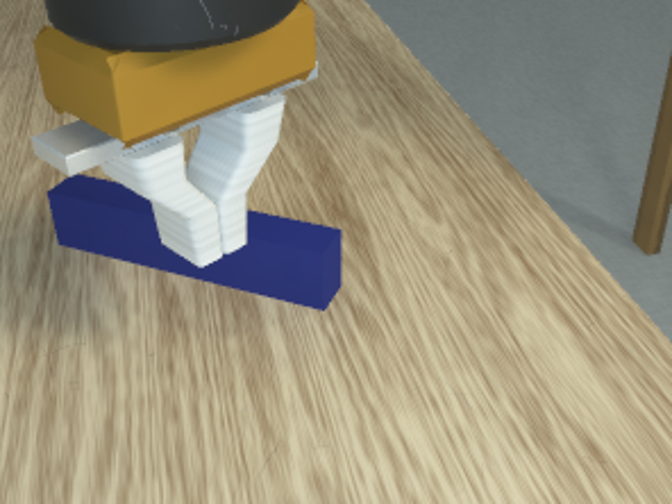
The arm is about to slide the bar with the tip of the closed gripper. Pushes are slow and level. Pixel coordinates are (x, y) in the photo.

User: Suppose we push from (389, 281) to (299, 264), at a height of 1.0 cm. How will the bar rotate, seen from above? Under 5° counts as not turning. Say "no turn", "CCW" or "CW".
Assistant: no turn
